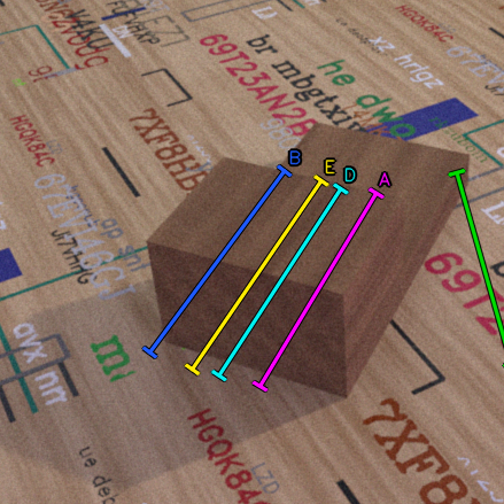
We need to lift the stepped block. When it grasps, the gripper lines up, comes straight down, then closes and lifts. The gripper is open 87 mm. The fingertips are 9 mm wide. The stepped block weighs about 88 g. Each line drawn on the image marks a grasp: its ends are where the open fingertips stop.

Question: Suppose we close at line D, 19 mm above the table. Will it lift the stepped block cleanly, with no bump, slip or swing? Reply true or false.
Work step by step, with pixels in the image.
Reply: Open fingertips: [219, 375] and [340, 188]
Way in: clear.
The fingers overlap it by 20 mm from their tips.
Width at the pads: 43 mm
Once gripped, the pads press on it head-on.
Weight: about 88 g
Center of mass: [309, 246], 17 mm horizontally from the middle of where it's gripped
The pads can hold that.
Answer: true
